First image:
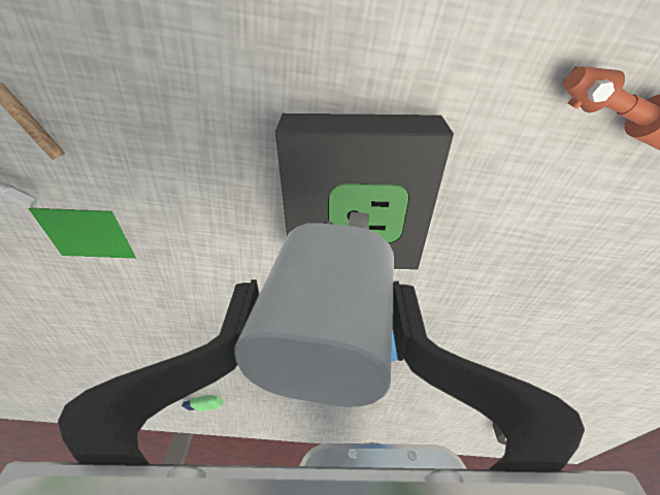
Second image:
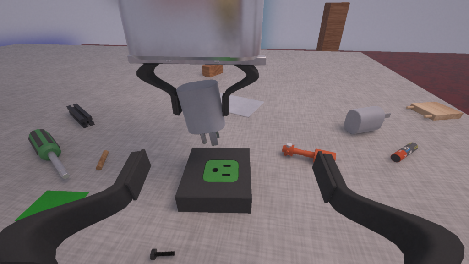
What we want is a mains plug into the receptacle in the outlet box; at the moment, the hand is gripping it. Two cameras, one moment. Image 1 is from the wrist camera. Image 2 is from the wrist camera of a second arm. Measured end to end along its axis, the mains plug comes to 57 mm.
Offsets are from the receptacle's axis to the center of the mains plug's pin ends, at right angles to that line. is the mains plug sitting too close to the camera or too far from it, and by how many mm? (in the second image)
too far from the camera, 13.8 mm

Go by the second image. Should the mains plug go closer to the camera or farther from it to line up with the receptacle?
Closer

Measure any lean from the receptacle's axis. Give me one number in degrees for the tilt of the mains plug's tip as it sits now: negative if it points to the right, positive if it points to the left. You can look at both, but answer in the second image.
-7.7°

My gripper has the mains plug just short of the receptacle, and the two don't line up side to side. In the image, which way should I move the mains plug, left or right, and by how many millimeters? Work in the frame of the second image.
Right, 8.3 mm

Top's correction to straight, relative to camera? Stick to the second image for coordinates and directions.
4.1° toward the camera.

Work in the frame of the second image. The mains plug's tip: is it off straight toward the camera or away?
Toward, by 4.1°.

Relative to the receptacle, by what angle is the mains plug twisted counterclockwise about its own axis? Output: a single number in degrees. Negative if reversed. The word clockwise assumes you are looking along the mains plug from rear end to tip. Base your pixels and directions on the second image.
0.3
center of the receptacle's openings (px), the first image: [366, 216]
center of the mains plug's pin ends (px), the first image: [344, 227]
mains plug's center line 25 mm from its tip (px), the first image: [333, 275]
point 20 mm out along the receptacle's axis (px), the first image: [369, 246]
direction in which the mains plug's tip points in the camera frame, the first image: [0.17, -0.62, 0.77]
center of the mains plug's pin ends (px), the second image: [210, 142]
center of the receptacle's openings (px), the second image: [221, 170]
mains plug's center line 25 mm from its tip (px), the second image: [205, 119]
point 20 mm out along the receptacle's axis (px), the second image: [220, 153]
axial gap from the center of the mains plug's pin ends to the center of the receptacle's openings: 24.3 mm
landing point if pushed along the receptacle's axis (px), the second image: [212, 161]
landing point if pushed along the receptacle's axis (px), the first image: [344, 191]
